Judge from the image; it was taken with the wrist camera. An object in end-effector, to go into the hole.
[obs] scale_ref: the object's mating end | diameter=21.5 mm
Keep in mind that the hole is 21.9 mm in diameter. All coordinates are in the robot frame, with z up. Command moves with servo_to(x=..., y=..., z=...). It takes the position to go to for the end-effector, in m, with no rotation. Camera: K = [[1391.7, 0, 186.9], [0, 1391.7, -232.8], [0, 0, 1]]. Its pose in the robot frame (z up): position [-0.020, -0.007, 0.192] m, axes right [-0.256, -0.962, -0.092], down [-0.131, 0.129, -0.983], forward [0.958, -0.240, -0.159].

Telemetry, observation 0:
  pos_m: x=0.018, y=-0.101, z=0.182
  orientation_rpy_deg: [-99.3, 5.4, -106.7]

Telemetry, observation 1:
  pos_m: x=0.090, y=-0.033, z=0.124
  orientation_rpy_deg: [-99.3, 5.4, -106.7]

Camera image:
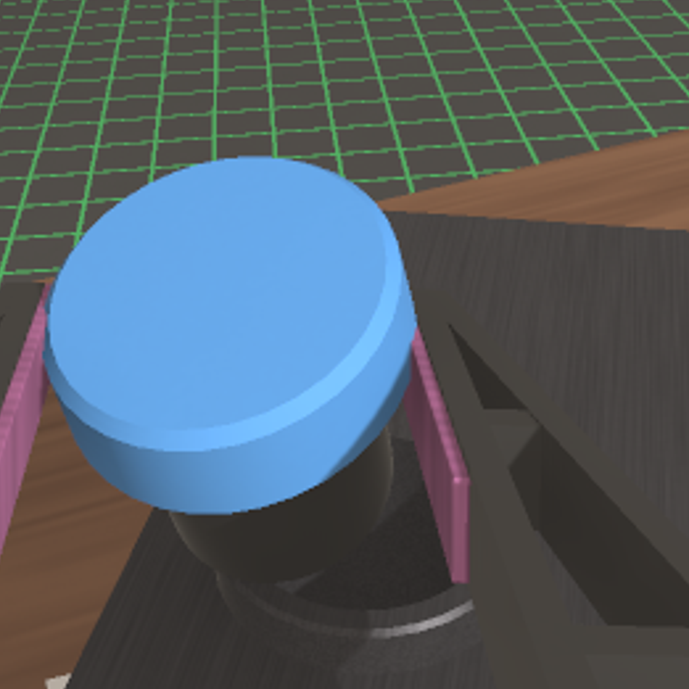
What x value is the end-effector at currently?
0.090 m

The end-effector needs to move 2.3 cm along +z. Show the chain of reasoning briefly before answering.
Now at x=0.090, y=-0.033, z=0.124
Move by x=0.000, y=0.000, z=0.023
x: 0.090 + 0.000 = 0.090
y: -0.033 + 0.000 = -0.033
z: 0.124 + 0.023 = 0.147
Final answer: servo_to(x=0.090, y=-0.033, z=0.147)

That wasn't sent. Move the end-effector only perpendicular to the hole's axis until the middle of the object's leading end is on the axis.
servo_to(x=0.086, y=-0.039, z=0.124)
